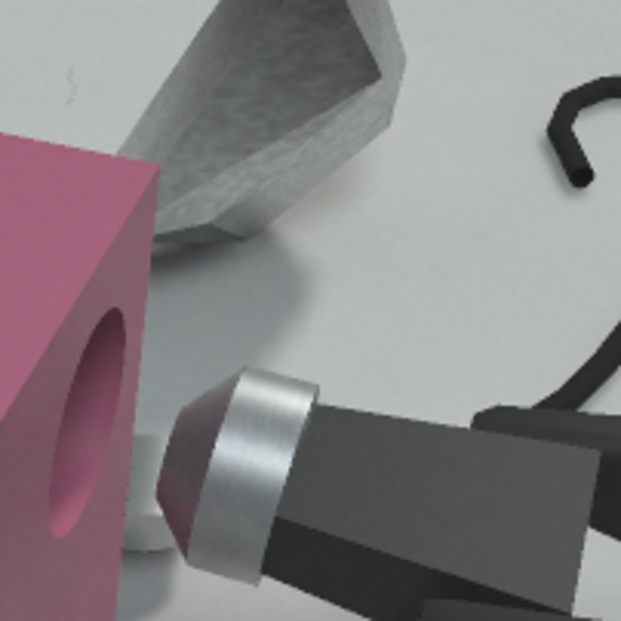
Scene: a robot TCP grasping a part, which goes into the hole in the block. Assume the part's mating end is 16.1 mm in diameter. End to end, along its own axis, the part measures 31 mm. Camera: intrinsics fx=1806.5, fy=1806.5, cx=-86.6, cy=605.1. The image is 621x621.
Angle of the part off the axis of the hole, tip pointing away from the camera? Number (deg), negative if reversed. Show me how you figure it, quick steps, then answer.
If it were straight, the part would be seen about 80° from end-on
It's seen about 84° from end-on
Its back end leans 84 - 80 = 4° farther from the camera, so its tip points closer to the camera
Final answer: -4
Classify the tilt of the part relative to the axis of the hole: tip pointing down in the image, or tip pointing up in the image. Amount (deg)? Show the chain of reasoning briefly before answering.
Tip at (170, 452)
30 mm back along its center line: (560, 564)
If it were straight, that would be at (566, 549)
The difference has a component of 15.7 px down in the image
At about 13.69 px/mm, that's 15.7 / 13.69 = 1.1 mm
Its back end leans asin(1.1 / 30) = 2° that way, so its tip points up in the image
Final answer: up, 2°
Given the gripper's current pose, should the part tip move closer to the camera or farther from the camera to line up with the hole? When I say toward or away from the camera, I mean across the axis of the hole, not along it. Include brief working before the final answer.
Tip at (170, 452), hole at (88, 424)
Gap along the axis ≈ 5.3 mm
Pushed straight in, it lands at (105, 436)
Its miss has a component of 19.4 px farther from the camera
Scale that way ≈ 2.77 px/mm
Offset = 19.4 / 2.77 = 7.0 mm
Final answer: closer
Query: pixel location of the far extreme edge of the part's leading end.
(175, 453)
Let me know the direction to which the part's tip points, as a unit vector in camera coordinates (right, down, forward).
[-0.93, -0.29, 0.22]
